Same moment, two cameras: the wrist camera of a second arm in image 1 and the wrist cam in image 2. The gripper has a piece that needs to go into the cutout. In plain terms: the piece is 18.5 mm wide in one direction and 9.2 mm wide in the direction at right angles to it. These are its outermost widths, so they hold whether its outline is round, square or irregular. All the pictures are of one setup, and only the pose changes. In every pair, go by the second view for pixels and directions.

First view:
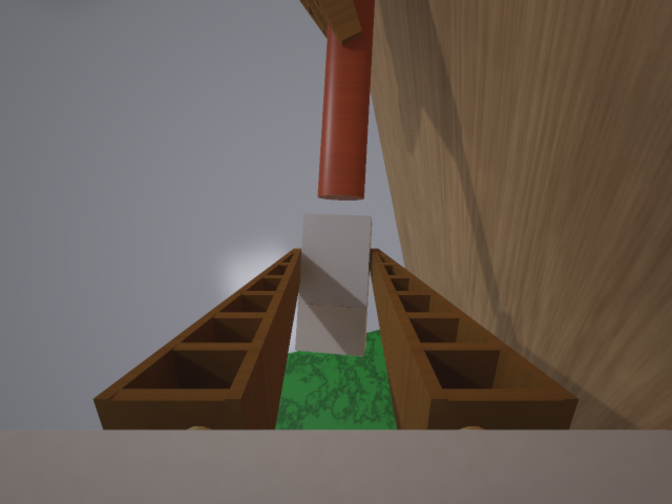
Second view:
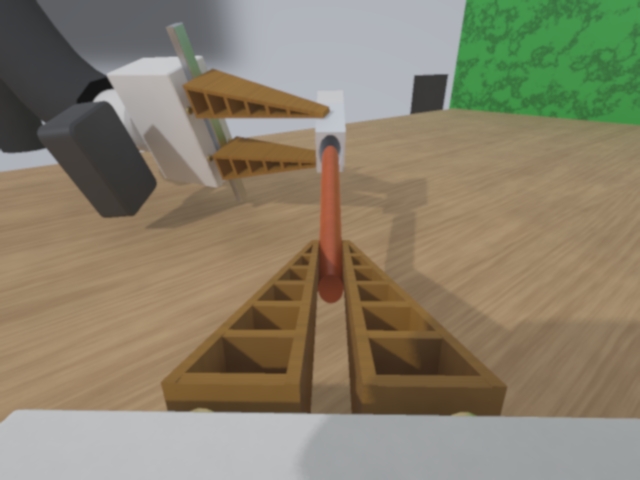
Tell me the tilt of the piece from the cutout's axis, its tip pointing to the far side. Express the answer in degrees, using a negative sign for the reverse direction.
0.0
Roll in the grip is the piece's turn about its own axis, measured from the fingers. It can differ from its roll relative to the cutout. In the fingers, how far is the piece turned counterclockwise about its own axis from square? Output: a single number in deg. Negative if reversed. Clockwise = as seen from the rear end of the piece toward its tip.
0.0
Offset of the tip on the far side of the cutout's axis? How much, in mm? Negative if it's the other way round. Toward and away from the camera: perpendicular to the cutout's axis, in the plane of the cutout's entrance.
0
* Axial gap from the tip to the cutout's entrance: 8 mm

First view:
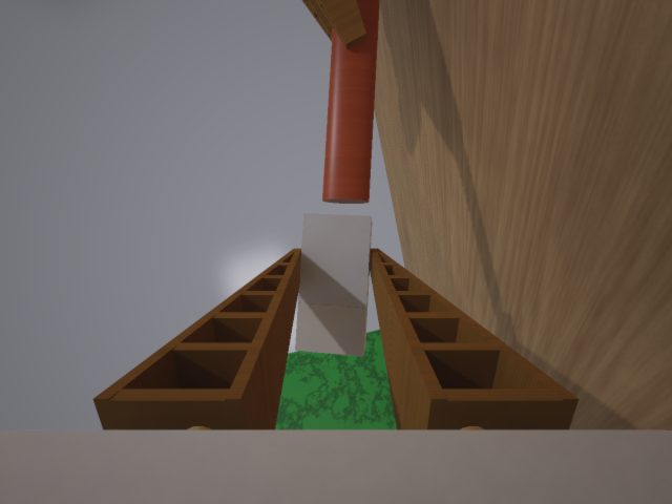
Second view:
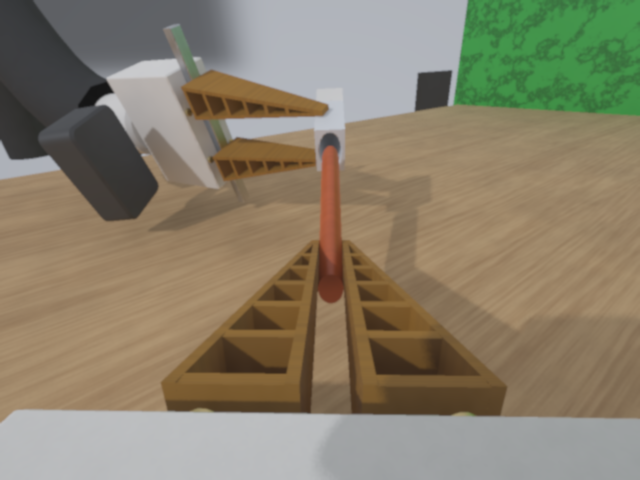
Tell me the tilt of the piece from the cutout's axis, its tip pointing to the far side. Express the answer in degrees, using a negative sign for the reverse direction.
0.0
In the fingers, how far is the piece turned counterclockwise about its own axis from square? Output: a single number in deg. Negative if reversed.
0.0
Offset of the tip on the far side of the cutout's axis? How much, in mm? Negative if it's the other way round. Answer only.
+2
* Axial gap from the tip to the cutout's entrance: 7 mm

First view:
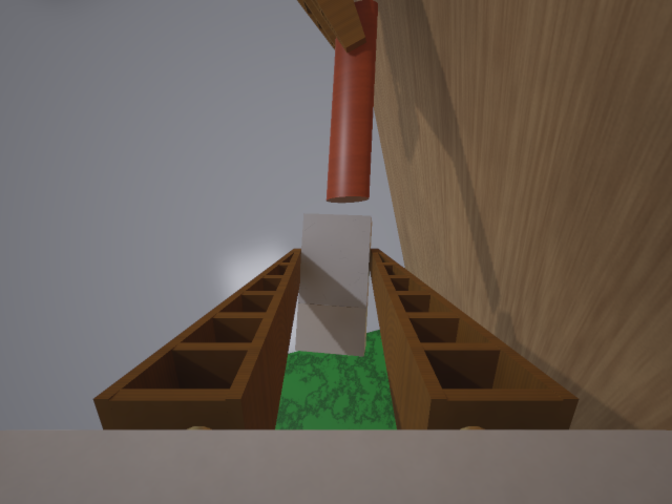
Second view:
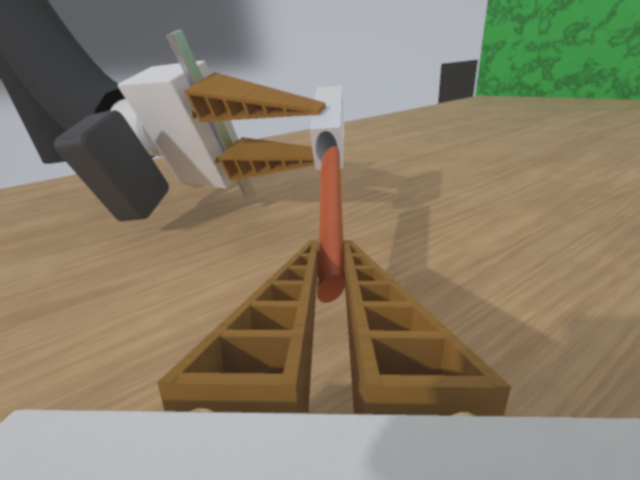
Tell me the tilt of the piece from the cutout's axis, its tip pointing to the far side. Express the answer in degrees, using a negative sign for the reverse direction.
+0.9
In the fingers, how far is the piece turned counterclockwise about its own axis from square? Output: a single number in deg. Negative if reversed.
-16.3
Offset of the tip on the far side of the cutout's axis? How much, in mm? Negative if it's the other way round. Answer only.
+2
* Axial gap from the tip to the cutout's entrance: 8 mm
